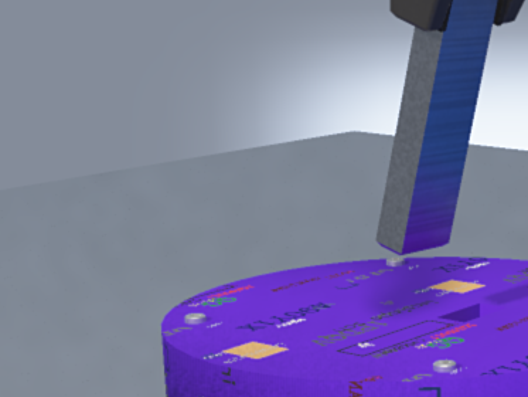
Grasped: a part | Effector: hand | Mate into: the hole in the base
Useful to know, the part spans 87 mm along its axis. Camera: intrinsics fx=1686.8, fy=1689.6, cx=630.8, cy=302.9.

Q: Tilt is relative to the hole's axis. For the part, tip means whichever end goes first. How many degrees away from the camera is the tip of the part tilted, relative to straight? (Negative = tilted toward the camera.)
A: 9°

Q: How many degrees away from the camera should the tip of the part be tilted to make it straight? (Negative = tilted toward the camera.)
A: -9°

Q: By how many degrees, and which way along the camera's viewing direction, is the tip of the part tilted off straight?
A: 9° away from the camera

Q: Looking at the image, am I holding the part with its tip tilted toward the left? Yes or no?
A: Yes

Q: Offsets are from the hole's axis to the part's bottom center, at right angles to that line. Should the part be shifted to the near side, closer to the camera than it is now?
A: No

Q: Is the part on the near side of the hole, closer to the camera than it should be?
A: Yes

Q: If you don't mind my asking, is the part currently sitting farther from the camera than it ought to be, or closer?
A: closer

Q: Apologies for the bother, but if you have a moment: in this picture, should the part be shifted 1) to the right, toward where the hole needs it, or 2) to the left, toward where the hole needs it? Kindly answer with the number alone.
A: 1

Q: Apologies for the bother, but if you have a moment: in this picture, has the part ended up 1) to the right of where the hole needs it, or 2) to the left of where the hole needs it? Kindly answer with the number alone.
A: 2

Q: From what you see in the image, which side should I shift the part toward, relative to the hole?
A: The right
